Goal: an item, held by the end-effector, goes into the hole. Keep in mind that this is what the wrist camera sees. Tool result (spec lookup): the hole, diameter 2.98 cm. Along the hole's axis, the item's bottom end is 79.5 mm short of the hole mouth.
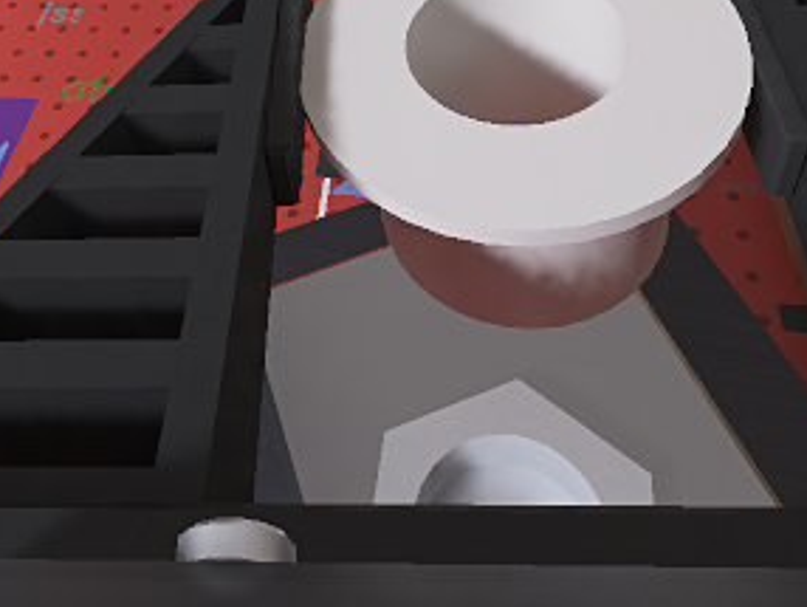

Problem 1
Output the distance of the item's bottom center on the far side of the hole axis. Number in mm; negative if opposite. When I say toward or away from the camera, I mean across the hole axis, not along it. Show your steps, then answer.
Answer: Bottom at (520,196), hole at (509,535)
Gap along the axis ≈ 79.5 mm
Pushed straight in, it lands at (512,516)
Its miss has a component of 19.6 px to the far side
Scale that way ≈ 7.21 px/mm
Offset = 19.6 / 7.21 = 2.7 mm
=> 2.7
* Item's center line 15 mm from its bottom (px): (516,97)
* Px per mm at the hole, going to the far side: 7.3
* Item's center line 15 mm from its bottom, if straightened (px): (523,97)
